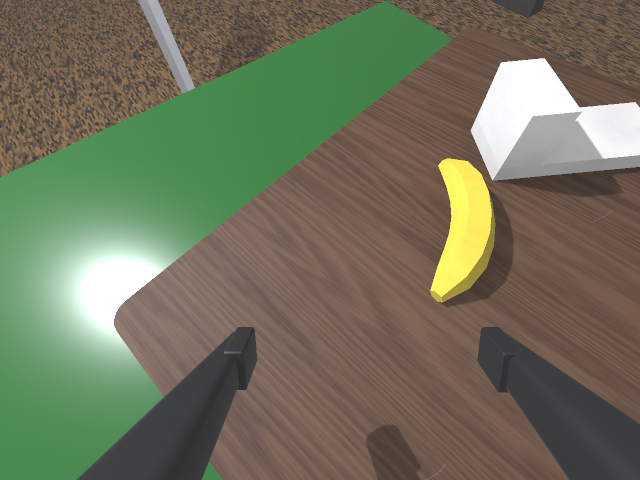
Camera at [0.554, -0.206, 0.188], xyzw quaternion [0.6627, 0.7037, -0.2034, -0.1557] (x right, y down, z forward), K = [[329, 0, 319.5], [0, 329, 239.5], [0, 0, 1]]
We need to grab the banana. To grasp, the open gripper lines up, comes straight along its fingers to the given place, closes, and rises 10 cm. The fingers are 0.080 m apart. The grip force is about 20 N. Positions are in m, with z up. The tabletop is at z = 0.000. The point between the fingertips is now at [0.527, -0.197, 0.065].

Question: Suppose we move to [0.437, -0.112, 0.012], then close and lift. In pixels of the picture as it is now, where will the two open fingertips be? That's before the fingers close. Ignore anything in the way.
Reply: [433, 223] and [566, 221]

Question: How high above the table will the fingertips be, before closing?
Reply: 0.012 m

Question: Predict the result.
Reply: It's held firmly, and lifts cleanly.
